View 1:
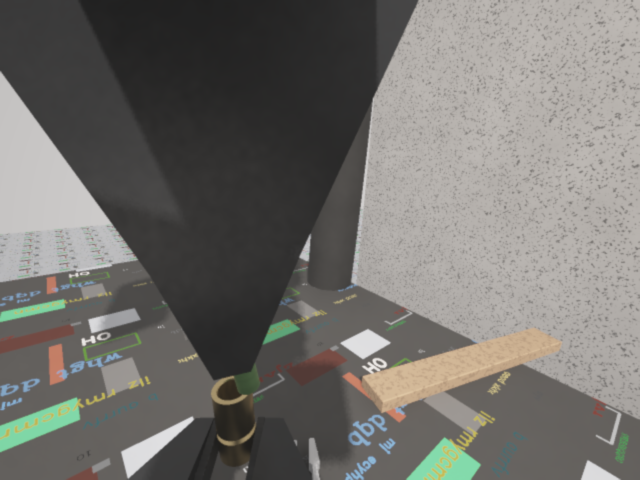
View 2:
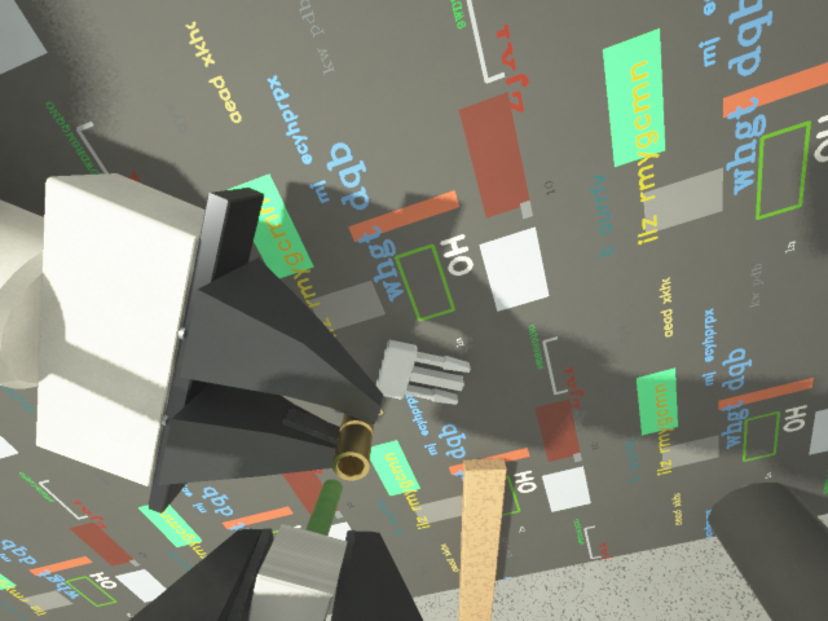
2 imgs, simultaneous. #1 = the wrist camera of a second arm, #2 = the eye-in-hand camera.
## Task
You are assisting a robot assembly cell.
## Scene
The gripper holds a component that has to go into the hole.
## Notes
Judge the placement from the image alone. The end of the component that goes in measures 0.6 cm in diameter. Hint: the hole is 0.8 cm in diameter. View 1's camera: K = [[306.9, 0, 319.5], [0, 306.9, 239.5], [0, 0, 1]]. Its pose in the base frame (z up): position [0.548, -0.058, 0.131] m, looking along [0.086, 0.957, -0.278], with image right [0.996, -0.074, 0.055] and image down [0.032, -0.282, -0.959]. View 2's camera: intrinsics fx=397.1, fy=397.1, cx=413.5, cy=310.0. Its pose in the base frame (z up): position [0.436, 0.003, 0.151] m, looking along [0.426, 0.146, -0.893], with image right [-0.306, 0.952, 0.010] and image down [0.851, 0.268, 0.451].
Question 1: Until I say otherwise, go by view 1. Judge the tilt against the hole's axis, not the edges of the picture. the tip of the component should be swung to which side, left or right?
left
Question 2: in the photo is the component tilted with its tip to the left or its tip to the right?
right
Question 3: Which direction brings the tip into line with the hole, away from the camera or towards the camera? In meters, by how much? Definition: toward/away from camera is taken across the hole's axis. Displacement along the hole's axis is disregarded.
away, 0.0047 m
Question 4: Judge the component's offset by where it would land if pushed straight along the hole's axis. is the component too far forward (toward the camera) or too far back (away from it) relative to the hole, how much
too far forward, 4.7 mm
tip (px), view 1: (248, 385)
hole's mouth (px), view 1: (231, 388)
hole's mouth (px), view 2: (350, 466)
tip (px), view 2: (332, 487)
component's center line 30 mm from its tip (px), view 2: (299, 581)
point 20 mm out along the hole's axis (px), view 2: (340, 525)
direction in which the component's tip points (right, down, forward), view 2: [0.05, -0.26, 0.96]
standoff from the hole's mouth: 0.0039 m
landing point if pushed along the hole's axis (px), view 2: (335, 477)
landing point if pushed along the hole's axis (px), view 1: (249, 397)
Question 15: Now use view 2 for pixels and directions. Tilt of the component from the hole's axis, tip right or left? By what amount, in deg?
right, 5.5 degrees
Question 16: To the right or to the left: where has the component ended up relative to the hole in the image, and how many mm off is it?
To the left, 4.0 mm
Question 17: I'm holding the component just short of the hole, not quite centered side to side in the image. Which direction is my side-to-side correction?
Rightward.
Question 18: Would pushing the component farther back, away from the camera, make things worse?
Yes
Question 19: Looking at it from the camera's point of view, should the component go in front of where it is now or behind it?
front
